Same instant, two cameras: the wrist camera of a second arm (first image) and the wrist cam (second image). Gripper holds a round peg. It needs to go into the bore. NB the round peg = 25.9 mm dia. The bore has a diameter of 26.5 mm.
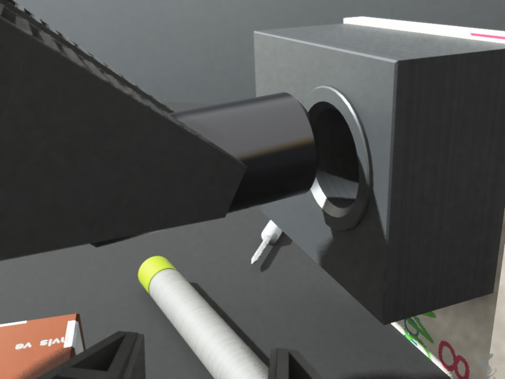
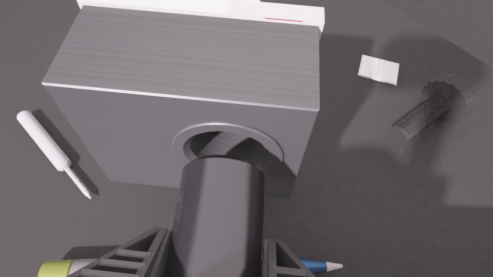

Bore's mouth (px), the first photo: [327, 159]
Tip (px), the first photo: [297, 142]
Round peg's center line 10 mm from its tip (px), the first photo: [261, 150]
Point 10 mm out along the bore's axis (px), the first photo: [293, 165]
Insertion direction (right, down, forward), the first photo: [0.93, -0.17, 0.33]
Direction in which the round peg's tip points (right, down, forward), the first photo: [0.91, -0.23, 0.34]
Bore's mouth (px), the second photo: [227, 155]
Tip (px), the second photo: [224, 170]
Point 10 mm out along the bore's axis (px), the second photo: [223, 182]
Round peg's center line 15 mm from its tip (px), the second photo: [219, 217]
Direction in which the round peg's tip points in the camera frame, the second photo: [0.07, -0.87, 0.49]
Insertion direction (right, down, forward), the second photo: [0.10, -0.84, 0.53]
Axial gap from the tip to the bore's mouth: 8.8 mm
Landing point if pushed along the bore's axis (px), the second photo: [227, 146]
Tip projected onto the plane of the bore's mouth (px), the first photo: [328, 137]
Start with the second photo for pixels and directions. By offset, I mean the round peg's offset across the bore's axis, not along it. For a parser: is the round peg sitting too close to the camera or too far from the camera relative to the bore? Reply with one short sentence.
It is too close to the camera.
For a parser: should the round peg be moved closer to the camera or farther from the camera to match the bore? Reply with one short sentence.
It should be moved farther from the camera.
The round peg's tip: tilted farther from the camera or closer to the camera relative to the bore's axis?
Closer
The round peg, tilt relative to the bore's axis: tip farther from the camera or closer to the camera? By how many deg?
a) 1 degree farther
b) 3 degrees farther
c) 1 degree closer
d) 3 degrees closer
d
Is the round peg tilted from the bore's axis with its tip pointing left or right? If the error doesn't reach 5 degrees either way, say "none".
none
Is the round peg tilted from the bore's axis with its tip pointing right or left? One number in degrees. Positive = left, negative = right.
2
